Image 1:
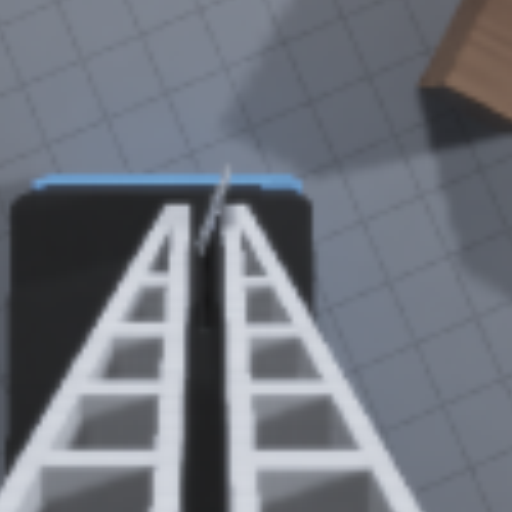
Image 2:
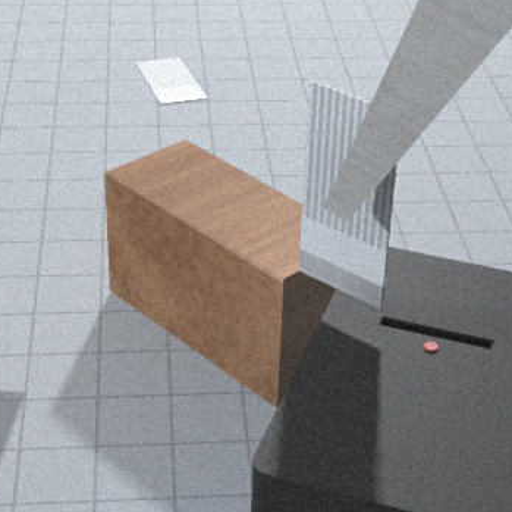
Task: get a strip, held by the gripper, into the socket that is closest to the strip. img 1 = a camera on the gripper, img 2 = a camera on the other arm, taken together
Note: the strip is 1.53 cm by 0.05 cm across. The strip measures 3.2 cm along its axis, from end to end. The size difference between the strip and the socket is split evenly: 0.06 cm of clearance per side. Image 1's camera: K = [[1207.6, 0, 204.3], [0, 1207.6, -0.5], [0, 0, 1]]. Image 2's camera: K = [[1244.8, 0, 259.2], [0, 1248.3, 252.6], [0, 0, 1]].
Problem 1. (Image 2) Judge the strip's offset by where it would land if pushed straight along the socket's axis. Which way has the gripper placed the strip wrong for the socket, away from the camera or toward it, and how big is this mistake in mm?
Away from the camera, 4 mm.
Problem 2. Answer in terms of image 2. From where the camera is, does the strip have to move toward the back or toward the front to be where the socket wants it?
front
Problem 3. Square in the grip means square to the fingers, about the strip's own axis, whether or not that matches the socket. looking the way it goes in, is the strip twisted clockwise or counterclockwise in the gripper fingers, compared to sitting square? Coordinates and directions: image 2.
clockwise
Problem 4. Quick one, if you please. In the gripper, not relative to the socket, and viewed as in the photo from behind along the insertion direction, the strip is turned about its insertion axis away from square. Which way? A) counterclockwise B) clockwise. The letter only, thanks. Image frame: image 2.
B
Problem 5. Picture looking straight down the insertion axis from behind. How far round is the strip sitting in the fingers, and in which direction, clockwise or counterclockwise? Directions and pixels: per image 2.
20° clockwise
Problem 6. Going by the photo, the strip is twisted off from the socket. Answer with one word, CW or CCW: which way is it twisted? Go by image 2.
CW
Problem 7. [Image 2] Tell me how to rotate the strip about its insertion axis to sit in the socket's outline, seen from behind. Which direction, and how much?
Counterclockwise, 20 degrees
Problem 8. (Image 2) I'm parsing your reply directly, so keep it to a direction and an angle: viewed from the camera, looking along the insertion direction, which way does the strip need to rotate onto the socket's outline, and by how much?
counterclockwise 20°
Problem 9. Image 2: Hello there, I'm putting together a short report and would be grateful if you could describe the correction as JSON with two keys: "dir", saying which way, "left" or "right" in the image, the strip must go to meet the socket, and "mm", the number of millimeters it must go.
{"dir": "right", "mm": 15}
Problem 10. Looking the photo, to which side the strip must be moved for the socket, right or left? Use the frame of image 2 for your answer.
Right
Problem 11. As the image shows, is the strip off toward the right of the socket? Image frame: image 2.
No
